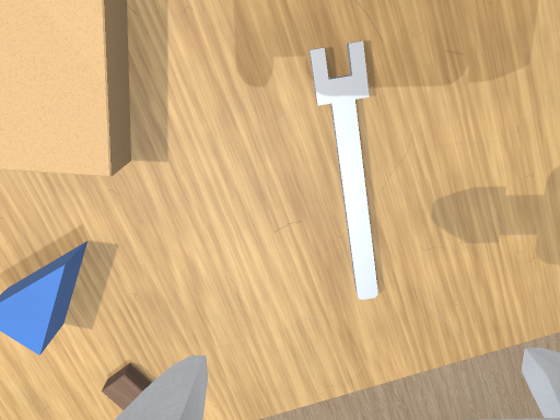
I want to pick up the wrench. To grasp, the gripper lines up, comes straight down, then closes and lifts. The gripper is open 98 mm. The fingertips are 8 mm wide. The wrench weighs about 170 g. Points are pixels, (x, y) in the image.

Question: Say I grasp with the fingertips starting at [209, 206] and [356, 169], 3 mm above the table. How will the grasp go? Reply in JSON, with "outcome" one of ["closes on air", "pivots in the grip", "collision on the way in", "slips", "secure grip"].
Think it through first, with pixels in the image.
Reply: Way in: a finger hits the wrench at [361, 165].
Answer: {"outcome": "collision on the way in"}
